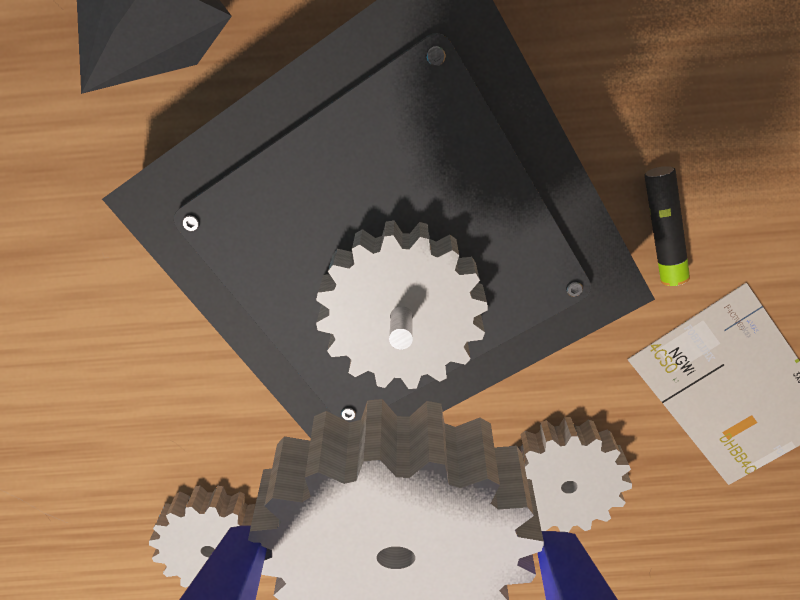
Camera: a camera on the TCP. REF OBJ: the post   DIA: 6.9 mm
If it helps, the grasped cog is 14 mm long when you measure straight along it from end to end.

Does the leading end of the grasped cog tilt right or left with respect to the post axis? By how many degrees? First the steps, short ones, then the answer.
Leading end at (396, 495)
10 mm back along its center line: (396, 539)
If it were straight, that would be at (395, 533)
The difference has a component of 0.7 px right
At about 5.35 px/mm, that's 0.7 / 5.35 = 0.1 mm
Its back end leans asin(0.1 / 10) = 1° that way, so its leading end points left
=> Left, 1°
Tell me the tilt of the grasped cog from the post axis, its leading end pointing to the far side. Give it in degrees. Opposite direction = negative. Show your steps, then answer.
Leading end at (396, 495)
10 mm back along its center line: (396, 539)
If it were straight, that would be at (395, 533)
The difference has a component of 7.2 px to the far side
At about 4.01 px/mm, that's 7.2 / 4.01 = 1.8 mm
Its back end leans asin(1.8 / 10) = 10° that way, so its leading end points to the near side
=> -10
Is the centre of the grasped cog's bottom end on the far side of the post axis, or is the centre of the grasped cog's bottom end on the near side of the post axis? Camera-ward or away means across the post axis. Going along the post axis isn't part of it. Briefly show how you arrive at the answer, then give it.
Leading end at (396, 495), post at (400, 339)
Gap along the axis ≈ 67.5 mm
Pushed straight on, it lands at (401, 335)
Its miss has a component of 4.2 px to the near side
Scale that way ≈ 3.01 px/mm
Offset = 4.2 / 3.01 = 1.4 mm
=> Near side
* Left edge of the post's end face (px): (389, 338)
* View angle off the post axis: 29°
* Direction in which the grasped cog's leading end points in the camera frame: [0.00, -0.59, 0.81]
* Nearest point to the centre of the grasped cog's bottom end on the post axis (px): (396, 501)
